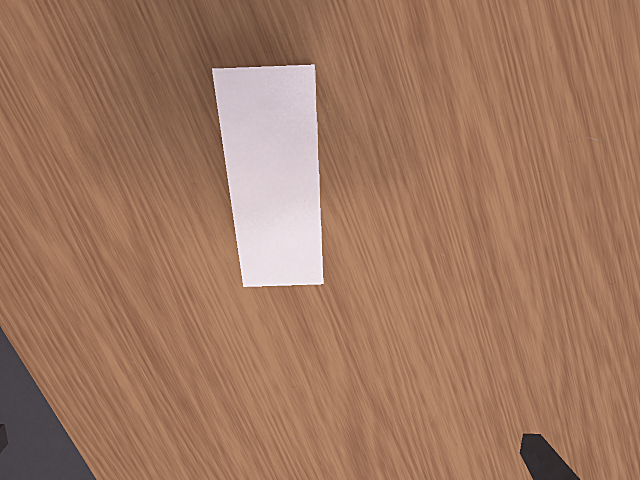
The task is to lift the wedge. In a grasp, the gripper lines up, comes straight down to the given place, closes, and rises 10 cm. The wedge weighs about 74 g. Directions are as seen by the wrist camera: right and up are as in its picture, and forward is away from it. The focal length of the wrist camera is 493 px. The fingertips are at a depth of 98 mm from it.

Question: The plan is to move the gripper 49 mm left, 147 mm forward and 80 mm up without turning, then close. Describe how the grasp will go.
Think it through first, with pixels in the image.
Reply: Open fingertips: (96, 156) and (302, 161)
Their height above the table: 9 mm
Way in: a finger hits the wedge at (301, 159).
Answer: A finger hits the wedge on the way in.

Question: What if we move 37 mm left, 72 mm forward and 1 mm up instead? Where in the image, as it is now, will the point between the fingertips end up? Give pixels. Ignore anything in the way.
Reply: (180, 351)

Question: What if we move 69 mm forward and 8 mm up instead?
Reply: (287, 332)

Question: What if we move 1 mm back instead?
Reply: (263, 439)
